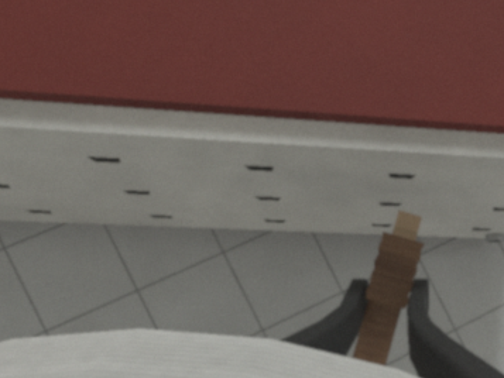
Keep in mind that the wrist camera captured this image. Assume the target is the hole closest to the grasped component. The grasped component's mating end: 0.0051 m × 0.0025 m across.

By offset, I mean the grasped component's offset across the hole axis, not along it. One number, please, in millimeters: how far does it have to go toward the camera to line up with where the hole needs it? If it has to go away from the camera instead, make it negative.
+2.2 mm
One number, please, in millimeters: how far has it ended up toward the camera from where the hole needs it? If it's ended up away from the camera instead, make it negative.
-2.2 mm
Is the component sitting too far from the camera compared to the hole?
Yes
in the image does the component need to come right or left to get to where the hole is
left
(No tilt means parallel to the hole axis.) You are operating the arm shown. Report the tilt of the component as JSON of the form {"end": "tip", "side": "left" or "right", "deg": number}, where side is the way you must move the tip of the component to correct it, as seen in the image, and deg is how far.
{"end": "tip", "side": "left", "deg": 15}
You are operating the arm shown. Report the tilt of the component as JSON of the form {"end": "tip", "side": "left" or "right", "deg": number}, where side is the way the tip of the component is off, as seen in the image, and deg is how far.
{"end": "tip", "side": "right", "deg": 15}
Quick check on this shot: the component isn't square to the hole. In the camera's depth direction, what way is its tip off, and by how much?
Toward the camera, 9°
